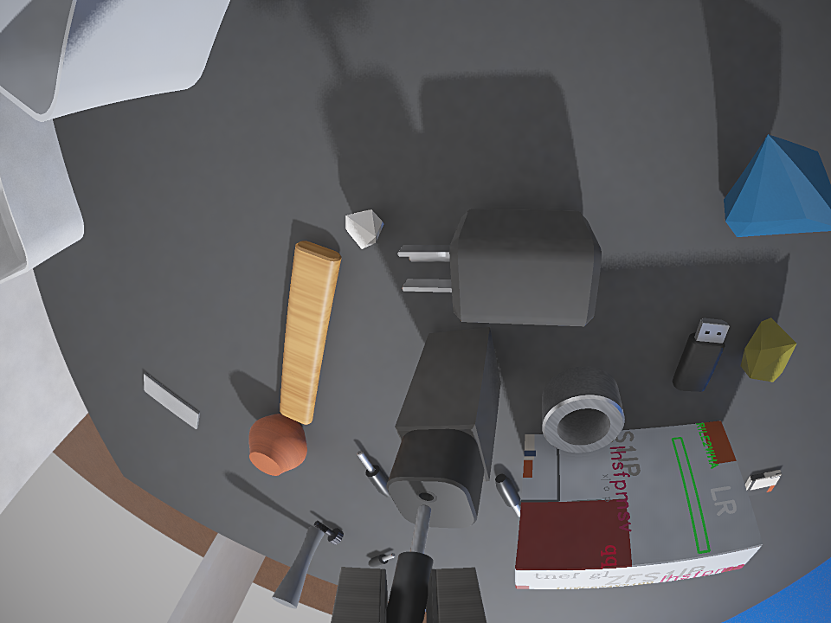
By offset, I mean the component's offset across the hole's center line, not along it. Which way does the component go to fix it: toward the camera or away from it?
Toward the camera, 2.6 mm.
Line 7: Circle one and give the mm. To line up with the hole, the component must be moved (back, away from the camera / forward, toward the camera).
Forward, toward the camera, 2.6 mm
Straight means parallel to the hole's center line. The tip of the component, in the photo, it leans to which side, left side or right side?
left
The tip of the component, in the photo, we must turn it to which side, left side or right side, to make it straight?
right
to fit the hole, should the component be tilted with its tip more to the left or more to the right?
right
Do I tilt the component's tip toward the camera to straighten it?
Yes.
